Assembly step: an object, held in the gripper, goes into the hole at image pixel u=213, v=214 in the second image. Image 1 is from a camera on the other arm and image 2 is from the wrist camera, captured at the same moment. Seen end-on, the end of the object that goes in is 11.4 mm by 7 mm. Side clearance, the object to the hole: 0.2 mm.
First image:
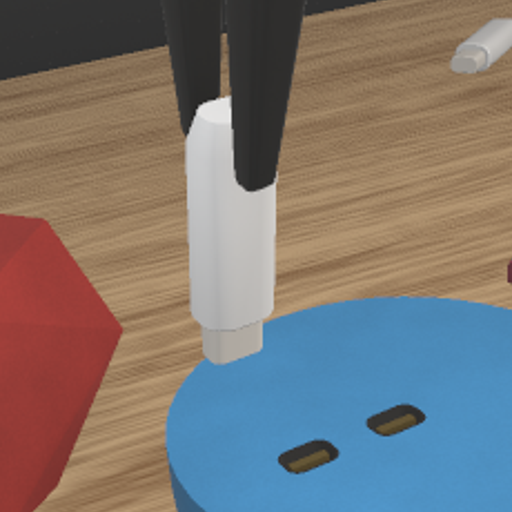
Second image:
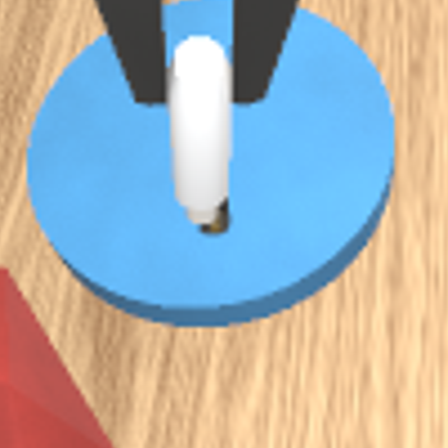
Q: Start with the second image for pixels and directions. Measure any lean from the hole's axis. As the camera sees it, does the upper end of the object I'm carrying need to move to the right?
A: No
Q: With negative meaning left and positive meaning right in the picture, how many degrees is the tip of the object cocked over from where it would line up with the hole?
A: -8°
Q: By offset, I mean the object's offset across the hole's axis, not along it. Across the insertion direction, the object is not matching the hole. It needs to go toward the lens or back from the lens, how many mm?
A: Back from the lens, 16 mm.
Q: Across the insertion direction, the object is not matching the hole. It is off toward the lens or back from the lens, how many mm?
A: Toward the lens, 16 mm.
